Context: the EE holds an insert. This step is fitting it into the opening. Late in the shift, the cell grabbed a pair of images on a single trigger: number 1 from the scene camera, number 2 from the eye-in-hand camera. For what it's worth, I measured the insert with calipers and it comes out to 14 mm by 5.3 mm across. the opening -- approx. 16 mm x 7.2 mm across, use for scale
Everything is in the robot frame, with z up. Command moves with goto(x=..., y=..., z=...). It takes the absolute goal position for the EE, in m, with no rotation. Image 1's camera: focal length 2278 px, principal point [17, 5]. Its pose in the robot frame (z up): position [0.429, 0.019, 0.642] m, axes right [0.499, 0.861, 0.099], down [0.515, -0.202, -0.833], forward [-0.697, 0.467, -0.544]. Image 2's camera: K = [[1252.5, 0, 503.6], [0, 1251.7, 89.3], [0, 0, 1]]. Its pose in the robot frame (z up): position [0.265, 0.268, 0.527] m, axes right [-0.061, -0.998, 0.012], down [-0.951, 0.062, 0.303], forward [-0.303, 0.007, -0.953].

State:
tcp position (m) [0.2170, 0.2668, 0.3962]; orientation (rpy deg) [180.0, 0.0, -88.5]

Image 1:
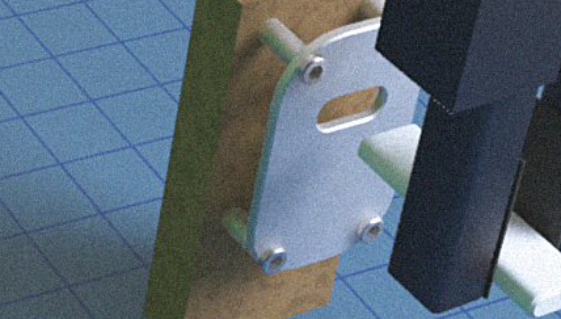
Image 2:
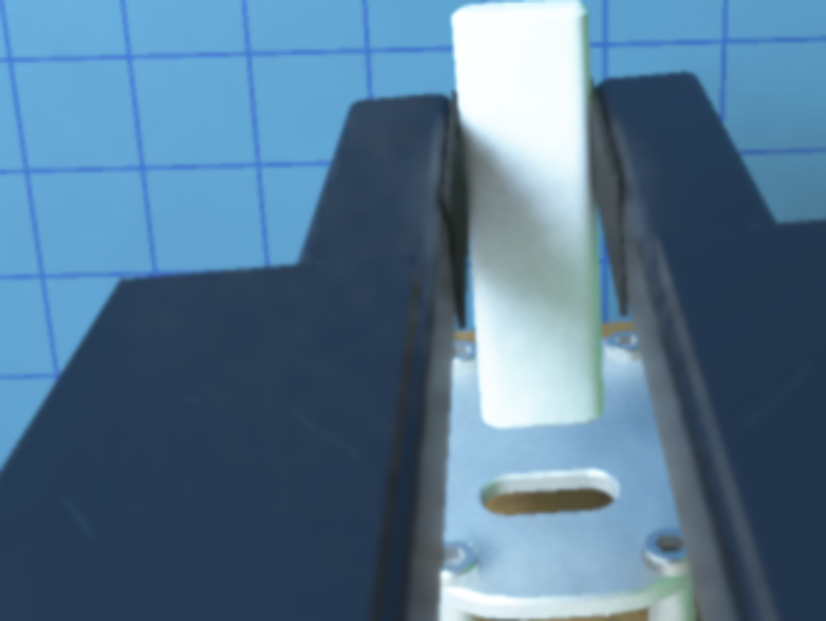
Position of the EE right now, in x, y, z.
[0.2170, 0.2668, 0.3962]
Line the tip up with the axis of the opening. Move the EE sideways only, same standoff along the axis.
goto(x=0.2170, y=0.2668, z=0.3962)
